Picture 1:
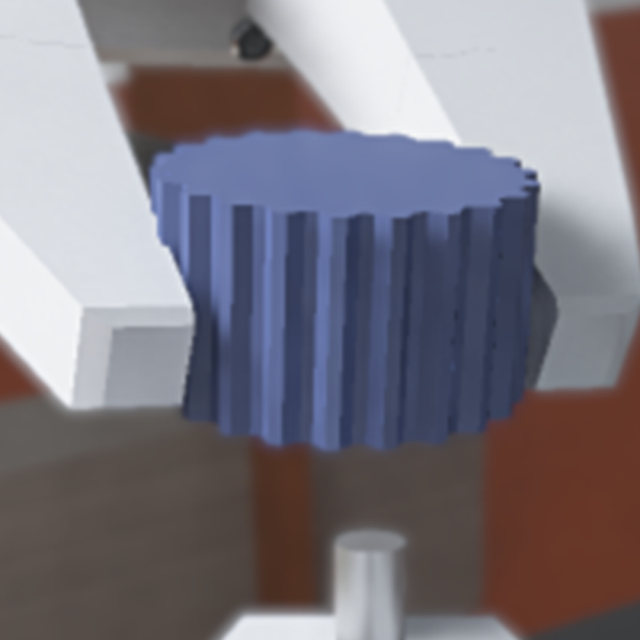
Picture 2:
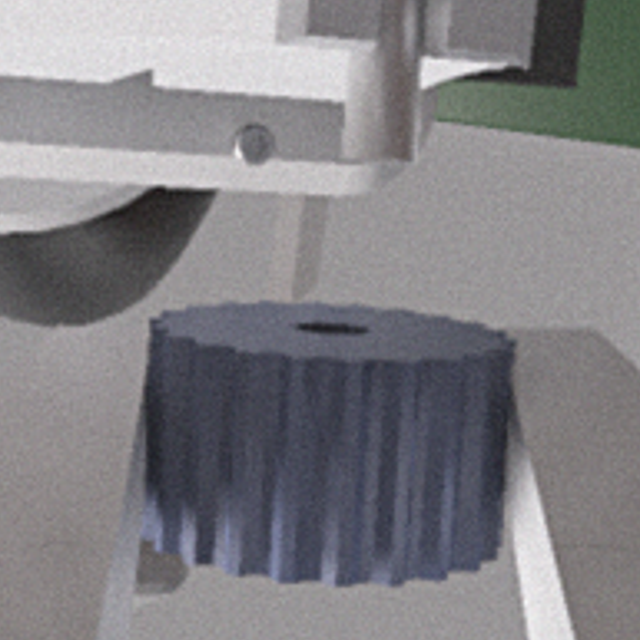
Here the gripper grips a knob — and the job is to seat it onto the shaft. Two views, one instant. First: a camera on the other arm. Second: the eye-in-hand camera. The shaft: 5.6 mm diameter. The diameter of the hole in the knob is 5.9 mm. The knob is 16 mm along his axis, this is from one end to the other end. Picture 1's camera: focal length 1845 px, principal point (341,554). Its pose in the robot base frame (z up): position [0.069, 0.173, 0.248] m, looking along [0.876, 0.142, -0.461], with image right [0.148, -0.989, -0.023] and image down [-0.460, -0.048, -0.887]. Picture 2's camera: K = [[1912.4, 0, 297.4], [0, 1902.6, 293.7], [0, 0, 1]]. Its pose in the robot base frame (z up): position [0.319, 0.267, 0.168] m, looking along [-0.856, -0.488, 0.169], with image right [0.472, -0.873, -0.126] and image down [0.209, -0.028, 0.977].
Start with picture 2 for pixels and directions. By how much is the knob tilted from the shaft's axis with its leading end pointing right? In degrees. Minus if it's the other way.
0.4
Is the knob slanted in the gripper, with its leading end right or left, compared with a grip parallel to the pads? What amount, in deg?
2.8° right
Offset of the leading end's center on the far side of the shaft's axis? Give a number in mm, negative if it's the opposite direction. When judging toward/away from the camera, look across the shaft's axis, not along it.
0.5
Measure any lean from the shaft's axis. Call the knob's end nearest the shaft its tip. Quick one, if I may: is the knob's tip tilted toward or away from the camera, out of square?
Toward
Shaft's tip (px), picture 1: (370,541)
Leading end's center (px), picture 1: (338,384)
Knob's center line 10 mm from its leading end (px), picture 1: (342,254)
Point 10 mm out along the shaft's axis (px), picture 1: (370,417)
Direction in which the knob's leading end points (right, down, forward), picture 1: [-0.03, 0.91, 0.41]
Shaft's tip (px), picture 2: (379,160)
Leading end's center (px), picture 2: (332,328)
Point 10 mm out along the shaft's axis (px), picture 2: (372,292)
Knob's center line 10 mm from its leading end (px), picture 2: (325,456)
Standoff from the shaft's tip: 13.0 mm
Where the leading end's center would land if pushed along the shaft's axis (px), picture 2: (341,159)
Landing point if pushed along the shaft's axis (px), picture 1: (338,547)
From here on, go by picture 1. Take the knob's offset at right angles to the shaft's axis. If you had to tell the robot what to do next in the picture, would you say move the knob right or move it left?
I'd say move it right.
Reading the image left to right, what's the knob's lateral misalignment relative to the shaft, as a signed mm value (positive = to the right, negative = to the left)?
-2.5 mm
